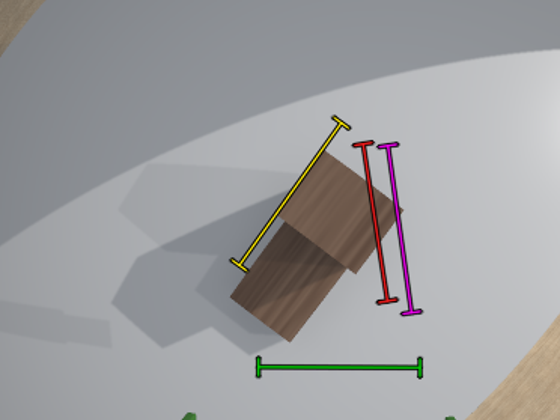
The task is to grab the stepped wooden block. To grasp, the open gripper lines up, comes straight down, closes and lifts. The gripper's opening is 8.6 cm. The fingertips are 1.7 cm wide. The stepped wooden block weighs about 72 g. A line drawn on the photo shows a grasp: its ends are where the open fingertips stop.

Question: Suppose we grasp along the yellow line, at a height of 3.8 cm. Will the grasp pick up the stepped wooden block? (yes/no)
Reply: yes
